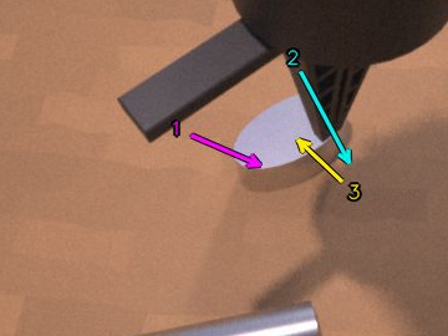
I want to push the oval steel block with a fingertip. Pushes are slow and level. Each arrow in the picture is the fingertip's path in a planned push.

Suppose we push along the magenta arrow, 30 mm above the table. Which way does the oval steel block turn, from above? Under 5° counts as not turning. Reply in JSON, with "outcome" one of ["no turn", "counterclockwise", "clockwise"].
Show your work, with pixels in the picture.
The push goes from (192, 135) to (259, 164).
In the picture, it goes mostly right.
The center of mass is at (291, 142). Projected to the push's height, it's at (291, 134).
The push's line passes below the center of mass.
Pushing right, below the center of mass, turns it counterclockwise.
Answer: {"outcome": "counterclockwise"}
